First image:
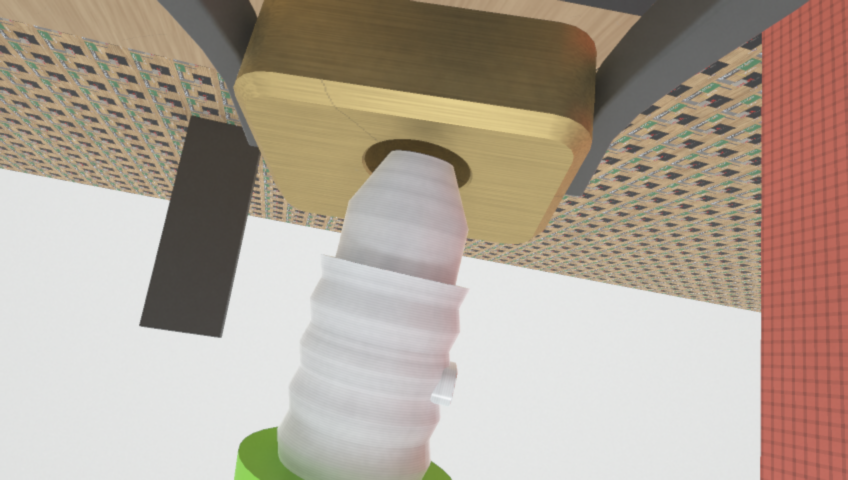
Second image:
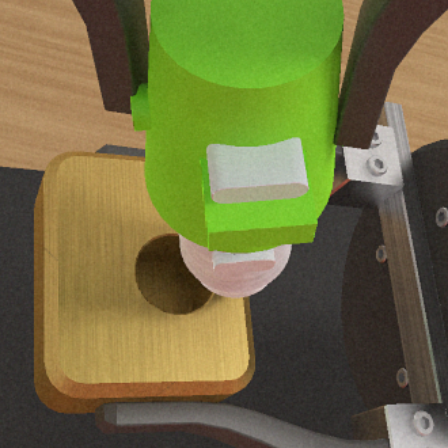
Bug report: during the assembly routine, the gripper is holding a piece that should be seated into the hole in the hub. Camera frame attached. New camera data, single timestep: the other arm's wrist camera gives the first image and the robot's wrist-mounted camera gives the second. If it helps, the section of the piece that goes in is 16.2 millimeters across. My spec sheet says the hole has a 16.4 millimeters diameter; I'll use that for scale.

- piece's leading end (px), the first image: [421, 160]
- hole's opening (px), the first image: [416, 170]
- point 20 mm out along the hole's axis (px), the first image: [393, 293]
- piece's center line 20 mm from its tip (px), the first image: [387, 307]
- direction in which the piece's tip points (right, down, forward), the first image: [0.23, -0.97, 0.05]
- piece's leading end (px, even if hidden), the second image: [234, 273]
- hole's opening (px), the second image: [176, 273]
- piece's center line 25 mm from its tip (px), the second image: [237, 215]
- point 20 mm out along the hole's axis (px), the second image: [209, 235]
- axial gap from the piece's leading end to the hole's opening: 4 mm
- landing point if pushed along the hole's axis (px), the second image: [226, 280]
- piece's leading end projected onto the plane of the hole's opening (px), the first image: [426, 133]

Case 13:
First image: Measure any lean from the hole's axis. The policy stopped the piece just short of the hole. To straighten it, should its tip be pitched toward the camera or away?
Its tip should be pitched away from the camera.

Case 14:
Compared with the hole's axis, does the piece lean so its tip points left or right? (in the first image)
right

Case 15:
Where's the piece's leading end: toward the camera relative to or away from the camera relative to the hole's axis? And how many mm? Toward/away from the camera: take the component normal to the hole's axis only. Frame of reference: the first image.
11 mm toward

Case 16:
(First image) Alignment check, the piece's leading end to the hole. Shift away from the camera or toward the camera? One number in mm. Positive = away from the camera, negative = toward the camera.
11

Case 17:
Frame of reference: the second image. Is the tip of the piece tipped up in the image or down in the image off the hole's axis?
down

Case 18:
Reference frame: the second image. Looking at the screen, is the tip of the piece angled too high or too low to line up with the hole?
Too low
